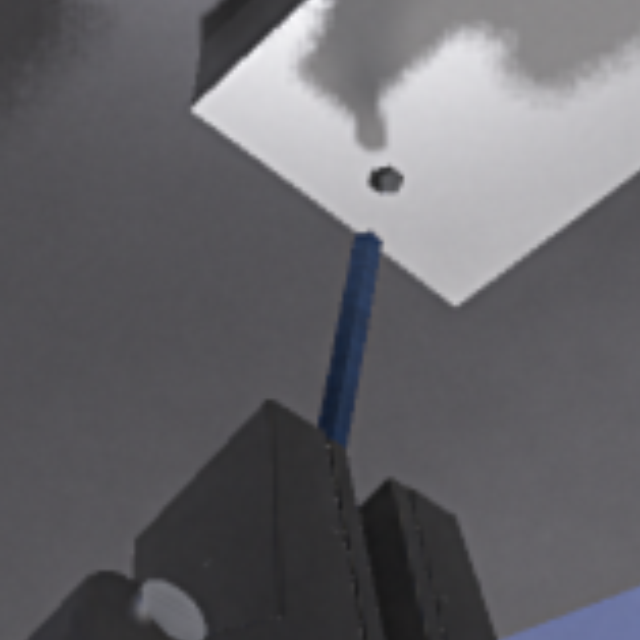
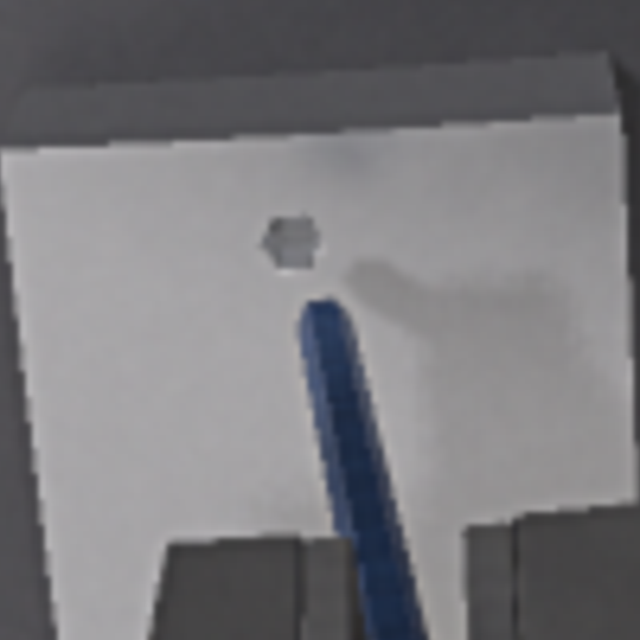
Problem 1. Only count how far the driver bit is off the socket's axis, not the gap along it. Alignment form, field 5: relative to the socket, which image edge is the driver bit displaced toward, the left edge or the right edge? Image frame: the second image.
Right edge
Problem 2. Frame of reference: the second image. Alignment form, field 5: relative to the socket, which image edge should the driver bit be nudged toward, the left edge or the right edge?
Left edge
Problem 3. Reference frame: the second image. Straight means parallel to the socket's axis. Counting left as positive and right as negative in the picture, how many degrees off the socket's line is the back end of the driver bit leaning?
-7°
